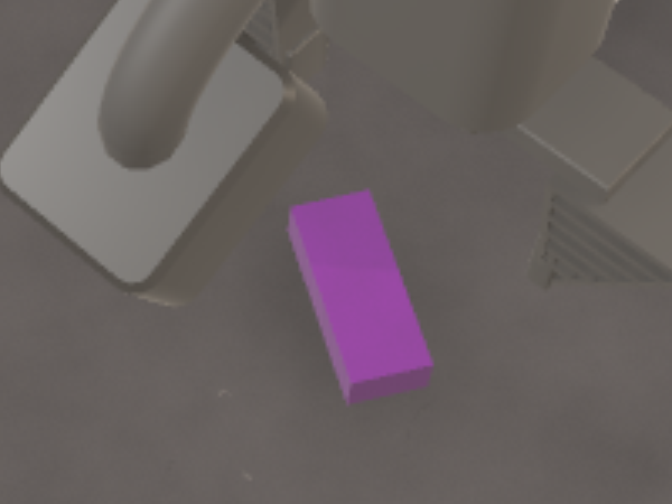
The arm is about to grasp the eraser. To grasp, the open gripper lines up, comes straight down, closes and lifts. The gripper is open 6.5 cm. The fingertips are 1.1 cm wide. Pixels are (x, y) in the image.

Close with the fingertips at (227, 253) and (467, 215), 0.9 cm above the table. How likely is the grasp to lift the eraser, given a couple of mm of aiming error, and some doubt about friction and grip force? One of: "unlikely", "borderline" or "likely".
borderline
